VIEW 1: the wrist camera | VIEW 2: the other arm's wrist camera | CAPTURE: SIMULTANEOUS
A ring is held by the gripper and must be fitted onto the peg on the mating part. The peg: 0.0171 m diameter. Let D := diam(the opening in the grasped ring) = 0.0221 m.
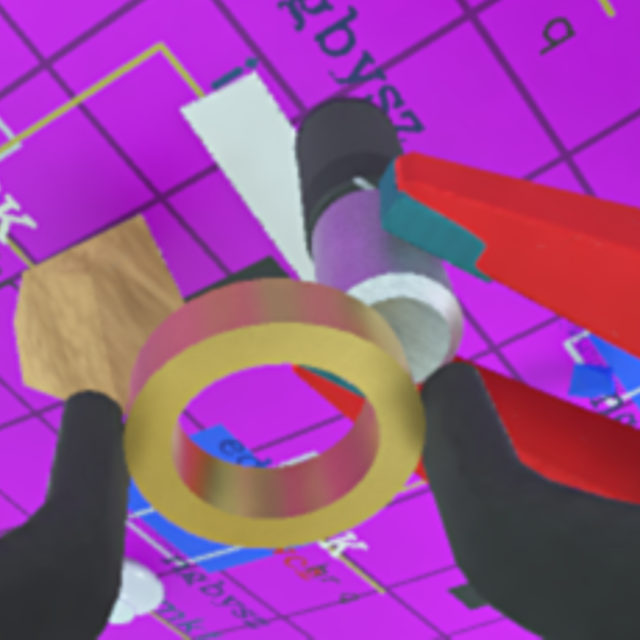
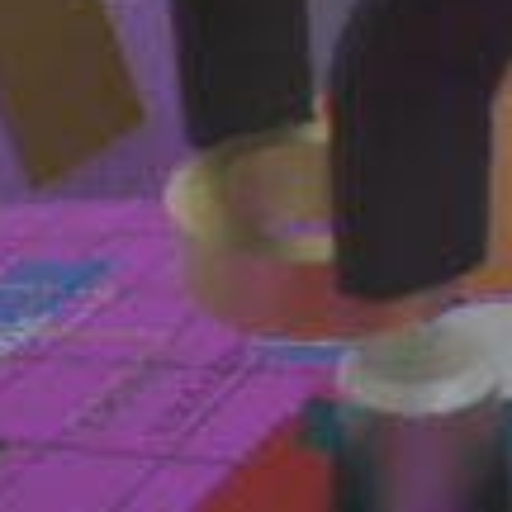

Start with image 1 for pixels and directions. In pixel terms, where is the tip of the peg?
(395, 343)
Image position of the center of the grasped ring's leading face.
(270, 395)
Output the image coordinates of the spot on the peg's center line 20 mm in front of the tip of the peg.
(420, 448)
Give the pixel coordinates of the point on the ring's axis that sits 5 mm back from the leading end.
(273, 422)
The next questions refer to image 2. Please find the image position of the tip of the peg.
(417, 352)
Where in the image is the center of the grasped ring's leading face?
(323, 262)
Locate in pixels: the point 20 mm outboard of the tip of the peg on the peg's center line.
(412, 171)
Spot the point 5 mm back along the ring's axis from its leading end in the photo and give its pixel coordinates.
(321, 222)
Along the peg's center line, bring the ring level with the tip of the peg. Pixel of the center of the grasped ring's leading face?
(326, 302)
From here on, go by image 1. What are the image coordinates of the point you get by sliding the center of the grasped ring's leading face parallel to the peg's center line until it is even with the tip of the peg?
(269, 372)
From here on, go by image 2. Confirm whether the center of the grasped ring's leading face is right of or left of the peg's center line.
Left
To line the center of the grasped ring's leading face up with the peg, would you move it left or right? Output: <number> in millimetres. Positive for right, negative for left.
9.4
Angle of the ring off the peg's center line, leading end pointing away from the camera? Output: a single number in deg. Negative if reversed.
3
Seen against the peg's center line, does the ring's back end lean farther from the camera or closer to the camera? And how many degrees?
Closer, 3°
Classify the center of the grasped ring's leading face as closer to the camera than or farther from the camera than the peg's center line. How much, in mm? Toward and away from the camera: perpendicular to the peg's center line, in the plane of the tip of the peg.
Farther, 11.9 mm
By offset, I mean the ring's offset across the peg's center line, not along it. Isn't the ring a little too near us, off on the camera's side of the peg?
No
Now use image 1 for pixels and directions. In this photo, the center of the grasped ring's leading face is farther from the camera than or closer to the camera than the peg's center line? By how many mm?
Farther, 1.7 mm
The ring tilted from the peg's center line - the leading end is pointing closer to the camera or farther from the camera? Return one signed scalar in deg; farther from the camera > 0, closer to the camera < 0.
-1
